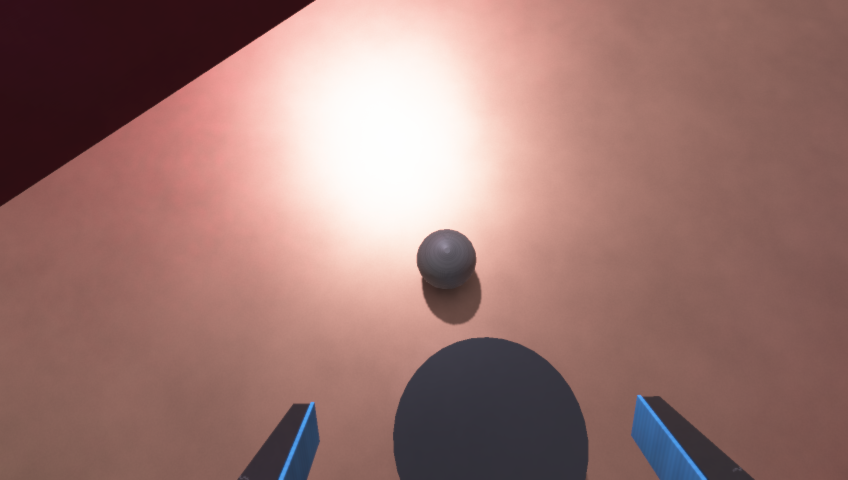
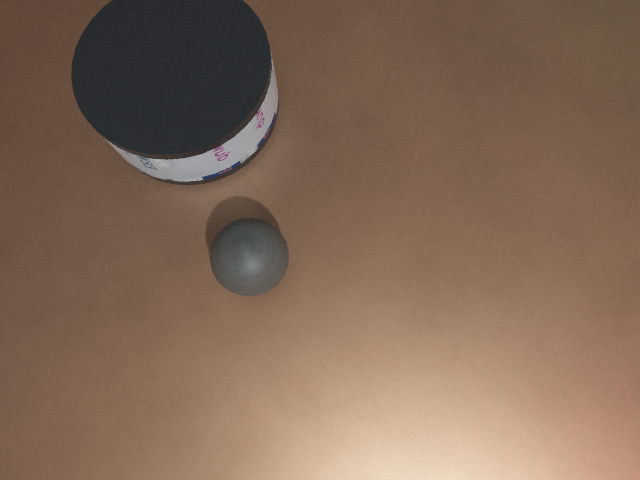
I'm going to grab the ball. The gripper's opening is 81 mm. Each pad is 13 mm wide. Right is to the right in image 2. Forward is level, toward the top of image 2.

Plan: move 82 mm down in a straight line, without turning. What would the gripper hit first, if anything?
The can
